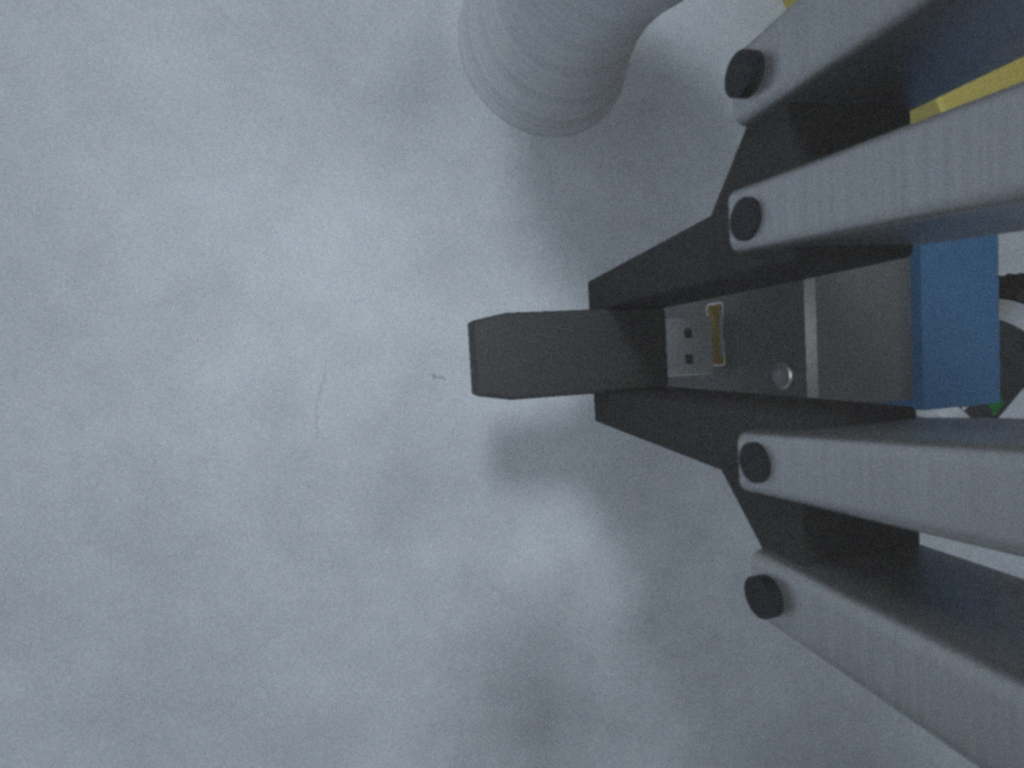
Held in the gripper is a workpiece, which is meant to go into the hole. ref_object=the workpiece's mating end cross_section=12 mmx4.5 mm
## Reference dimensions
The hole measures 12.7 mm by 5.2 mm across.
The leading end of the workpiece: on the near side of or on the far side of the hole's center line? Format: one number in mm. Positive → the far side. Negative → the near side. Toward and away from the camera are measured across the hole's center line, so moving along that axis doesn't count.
0
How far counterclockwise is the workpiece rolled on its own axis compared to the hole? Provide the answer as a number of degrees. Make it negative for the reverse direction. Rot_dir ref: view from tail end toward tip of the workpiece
0
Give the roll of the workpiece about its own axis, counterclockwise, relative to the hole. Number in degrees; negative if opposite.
0
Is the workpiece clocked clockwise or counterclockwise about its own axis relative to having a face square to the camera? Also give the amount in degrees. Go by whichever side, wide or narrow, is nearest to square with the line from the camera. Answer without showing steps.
0°
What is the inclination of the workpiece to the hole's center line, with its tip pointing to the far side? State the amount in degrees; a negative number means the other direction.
0
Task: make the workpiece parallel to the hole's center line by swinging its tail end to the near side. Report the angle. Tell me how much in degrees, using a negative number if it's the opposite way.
0
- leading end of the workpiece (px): (706, 345)
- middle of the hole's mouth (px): (715, 334)
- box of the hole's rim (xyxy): [707, 303, 724, 364]
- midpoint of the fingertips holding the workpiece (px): (625, 349)
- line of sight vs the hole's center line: 56°
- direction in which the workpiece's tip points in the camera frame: [0.97, -0.07, 0.23]
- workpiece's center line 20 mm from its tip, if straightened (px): (619, 350)
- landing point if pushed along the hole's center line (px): (716, 344)
